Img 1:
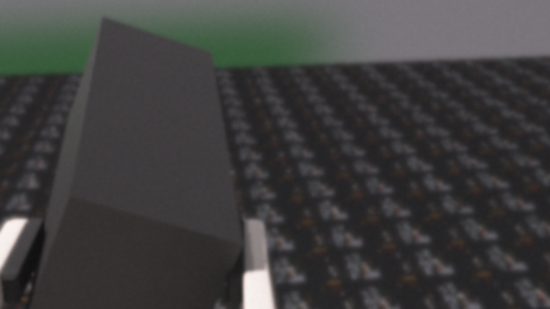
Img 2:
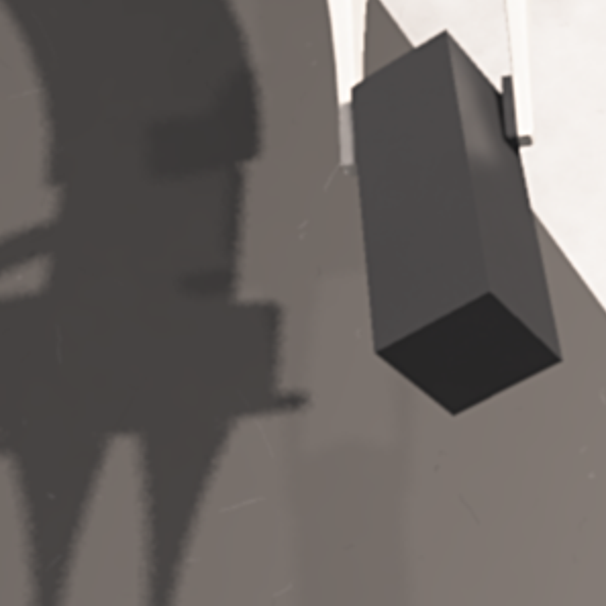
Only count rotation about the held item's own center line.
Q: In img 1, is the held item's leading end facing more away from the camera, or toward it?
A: away
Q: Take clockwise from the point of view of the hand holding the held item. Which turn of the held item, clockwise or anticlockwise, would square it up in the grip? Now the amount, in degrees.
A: 21.2 degrees anticlockwise
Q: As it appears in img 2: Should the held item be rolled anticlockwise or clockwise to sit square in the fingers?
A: clockwise
